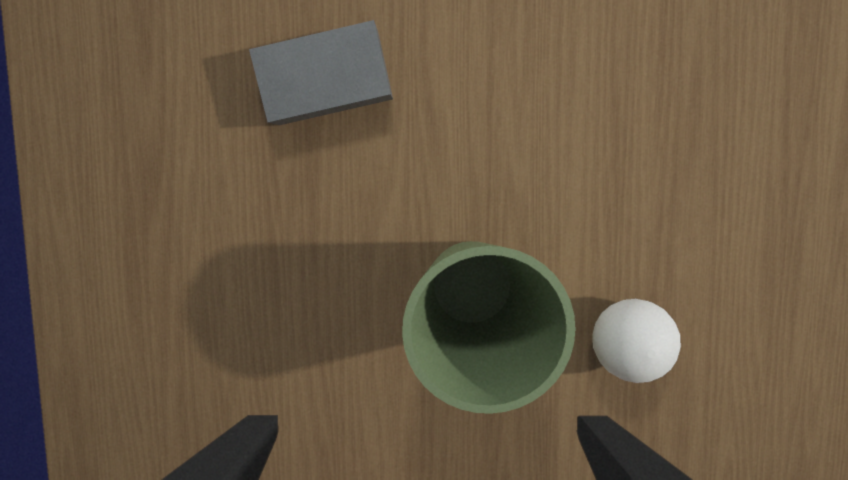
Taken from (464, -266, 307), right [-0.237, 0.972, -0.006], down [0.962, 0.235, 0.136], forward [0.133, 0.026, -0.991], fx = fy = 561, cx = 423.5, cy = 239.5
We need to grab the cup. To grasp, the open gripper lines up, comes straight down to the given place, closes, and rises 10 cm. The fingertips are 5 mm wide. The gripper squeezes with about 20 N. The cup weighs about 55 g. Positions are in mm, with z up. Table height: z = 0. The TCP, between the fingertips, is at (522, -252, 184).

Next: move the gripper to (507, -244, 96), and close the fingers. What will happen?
The fingers miss it, and close on air.

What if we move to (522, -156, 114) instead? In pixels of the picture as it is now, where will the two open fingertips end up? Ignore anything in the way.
(590, 393) and (783, 394)

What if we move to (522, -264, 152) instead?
(267, 361) and (506, 362)

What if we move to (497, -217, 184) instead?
(454, 356) and (759, 357)

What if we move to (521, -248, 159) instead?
(319, 379) and (569, 379)

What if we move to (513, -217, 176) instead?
(433, 405) and (715, 405)

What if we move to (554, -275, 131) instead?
(235, 421) and (442, 422)

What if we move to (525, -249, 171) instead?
(302, 413) and (571, 413)

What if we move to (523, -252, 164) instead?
(297, 391) and (555, 391)
